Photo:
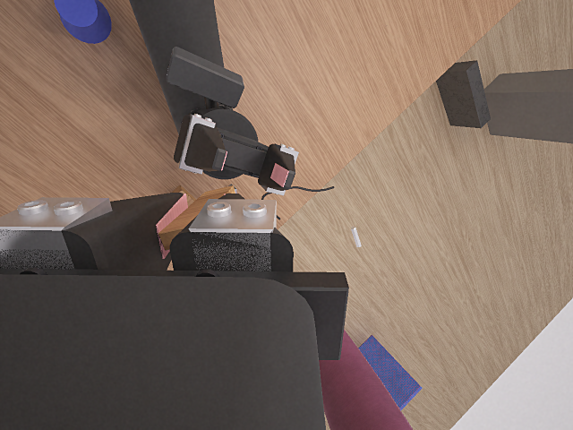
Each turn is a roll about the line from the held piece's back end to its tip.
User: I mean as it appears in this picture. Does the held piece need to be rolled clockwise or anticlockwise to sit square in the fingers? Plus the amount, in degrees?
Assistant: 14° clockwise

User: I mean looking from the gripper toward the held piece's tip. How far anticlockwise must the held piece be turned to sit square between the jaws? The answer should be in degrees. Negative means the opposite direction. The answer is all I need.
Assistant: -14

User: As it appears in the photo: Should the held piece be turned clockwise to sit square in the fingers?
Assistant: Yes

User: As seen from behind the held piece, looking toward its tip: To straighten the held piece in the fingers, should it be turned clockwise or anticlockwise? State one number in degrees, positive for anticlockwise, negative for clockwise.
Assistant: -14

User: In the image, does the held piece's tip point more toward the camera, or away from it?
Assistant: Away
